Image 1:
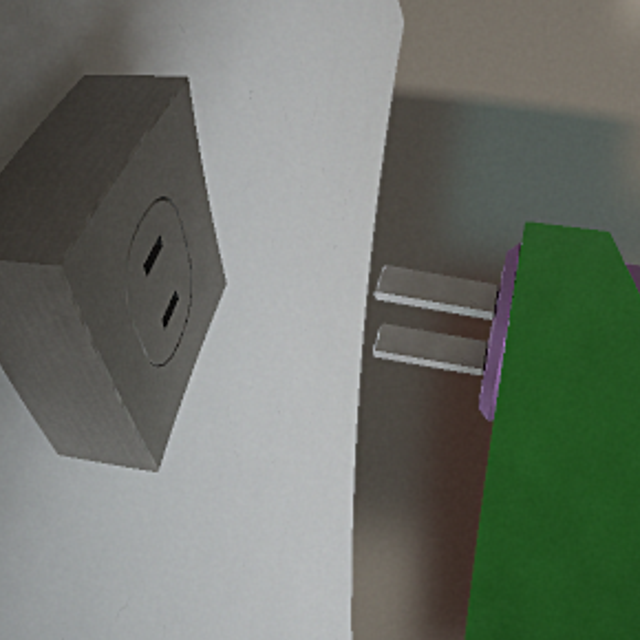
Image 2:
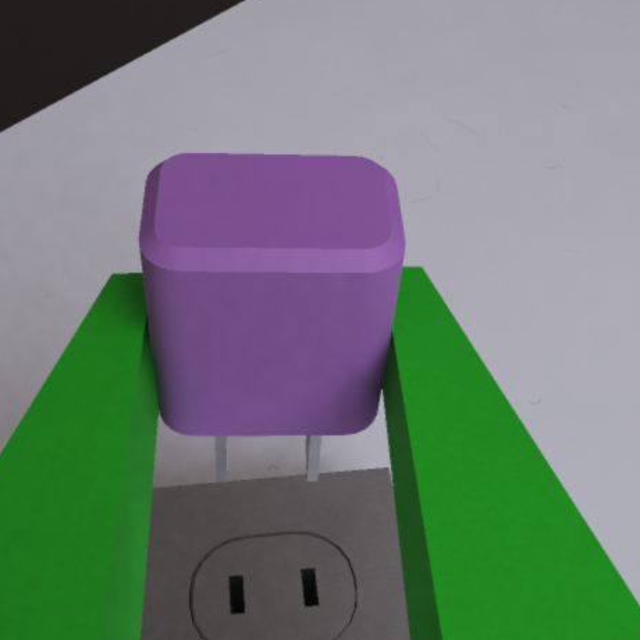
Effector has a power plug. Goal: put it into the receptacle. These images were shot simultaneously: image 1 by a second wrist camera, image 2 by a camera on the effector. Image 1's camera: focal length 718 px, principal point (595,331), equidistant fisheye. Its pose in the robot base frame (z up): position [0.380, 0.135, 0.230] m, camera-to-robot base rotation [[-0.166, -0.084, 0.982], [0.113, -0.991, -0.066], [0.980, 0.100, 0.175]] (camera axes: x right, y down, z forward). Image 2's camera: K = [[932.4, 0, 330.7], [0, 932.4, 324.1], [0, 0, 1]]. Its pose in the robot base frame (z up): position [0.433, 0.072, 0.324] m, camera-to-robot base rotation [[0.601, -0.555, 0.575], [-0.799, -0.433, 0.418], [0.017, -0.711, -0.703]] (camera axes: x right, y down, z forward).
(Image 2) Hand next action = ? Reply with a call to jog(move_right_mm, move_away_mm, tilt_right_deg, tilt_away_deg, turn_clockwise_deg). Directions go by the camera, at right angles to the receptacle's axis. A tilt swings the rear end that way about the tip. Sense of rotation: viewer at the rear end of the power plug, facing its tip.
jog(0.0, 1.4, -2, 3, -4)

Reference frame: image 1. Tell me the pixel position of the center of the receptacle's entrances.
(161,283)

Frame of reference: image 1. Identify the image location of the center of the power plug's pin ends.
(377,311)

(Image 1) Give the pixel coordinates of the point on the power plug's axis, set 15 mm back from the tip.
(470,327)

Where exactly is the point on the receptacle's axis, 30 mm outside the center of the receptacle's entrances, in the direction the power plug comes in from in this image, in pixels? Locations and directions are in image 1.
(330,300)

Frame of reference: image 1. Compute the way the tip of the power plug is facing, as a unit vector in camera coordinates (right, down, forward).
[-0.97, -0.17, -0.16]

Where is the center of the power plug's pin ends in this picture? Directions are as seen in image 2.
(267,464)

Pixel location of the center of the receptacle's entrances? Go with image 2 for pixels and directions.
(273,590)

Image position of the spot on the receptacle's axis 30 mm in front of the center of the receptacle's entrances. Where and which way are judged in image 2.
(268,489)

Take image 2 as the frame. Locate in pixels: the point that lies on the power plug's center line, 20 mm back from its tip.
(269,377)

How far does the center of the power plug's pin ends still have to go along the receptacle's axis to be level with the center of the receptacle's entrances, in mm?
38.1 mm

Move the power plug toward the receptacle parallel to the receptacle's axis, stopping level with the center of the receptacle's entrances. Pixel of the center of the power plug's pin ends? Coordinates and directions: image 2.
(273,597)

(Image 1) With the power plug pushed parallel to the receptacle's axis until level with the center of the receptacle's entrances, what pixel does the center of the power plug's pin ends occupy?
(159,289)
